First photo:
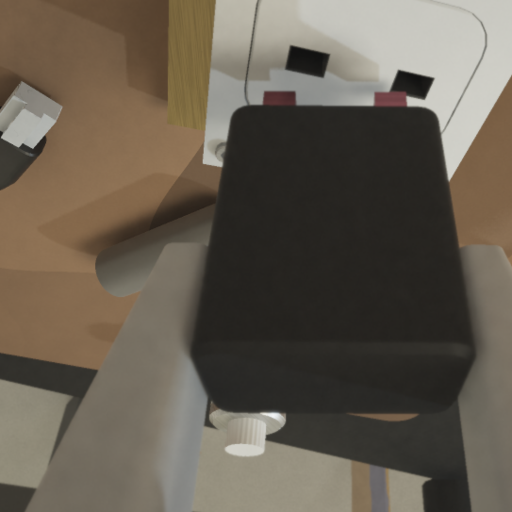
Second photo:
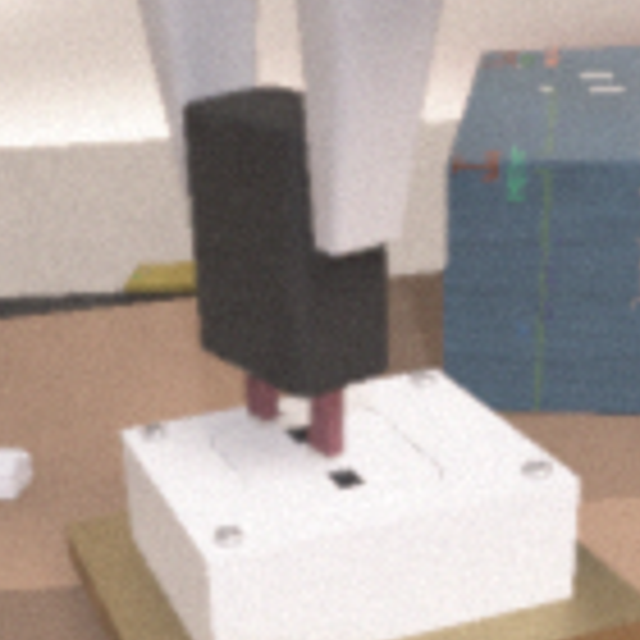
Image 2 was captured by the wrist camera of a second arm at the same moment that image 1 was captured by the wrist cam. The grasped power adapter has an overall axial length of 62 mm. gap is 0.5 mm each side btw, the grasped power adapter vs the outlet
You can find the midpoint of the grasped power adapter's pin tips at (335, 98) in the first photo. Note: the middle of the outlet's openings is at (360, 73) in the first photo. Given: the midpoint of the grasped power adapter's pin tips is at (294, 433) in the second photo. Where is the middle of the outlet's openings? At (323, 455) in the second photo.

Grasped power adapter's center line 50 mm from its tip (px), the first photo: (333, 309)
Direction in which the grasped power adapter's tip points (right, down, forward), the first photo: [0.00, -0.81, 0.59]
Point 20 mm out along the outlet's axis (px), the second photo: (320, 359)
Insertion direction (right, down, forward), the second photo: [0.08, 0.87, 0.49]
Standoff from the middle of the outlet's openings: 3.8 mm
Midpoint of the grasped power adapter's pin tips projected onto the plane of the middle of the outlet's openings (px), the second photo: (295, 451)
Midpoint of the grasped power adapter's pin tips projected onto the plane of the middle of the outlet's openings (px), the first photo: (335, 86)
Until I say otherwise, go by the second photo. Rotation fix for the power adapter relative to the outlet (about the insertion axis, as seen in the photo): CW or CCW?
CW
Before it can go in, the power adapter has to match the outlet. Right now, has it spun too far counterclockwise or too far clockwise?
counterclockwise
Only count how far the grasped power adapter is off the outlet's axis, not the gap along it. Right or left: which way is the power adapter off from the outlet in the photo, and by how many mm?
Left, 5.4 mm
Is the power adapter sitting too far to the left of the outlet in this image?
Yes
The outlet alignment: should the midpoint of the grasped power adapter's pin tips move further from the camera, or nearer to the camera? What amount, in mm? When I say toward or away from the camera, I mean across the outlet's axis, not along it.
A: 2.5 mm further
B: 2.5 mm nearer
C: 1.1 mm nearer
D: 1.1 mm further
B
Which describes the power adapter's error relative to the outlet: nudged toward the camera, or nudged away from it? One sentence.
It's nudged away from the camera.
